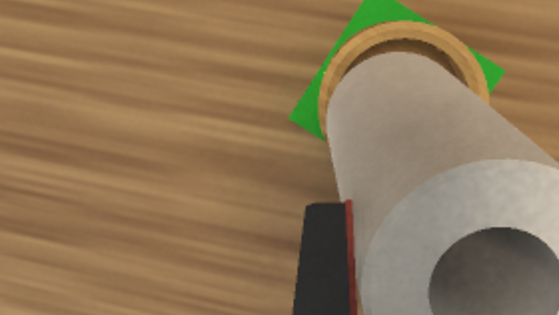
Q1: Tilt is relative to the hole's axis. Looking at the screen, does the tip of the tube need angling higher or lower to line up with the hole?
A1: Lower

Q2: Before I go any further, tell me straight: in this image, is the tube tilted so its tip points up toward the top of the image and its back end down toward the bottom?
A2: Yes

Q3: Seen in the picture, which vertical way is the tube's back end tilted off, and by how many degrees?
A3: Down, 5°

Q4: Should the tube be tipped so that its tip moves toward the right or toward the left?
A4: Its tip should move toward the right.

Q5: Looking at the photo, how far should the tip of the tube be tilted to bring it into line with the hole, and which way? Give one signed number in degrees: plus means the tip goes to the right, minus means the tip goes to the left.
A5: 4°

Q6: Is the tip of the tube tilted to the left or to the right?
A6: The tip is tilted to the left.

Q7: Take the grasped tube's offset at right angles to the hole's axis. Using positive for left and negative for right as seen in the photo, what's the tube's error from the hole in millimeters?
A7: +2.2 mm

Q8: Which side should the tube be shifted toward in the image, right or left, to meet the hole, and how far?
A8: Right, 2.2 mm

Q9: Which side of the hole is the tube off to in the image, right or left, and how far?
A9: Left, 2.2 mm

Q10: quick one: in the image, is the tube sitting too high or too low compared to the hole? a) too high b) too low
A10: b
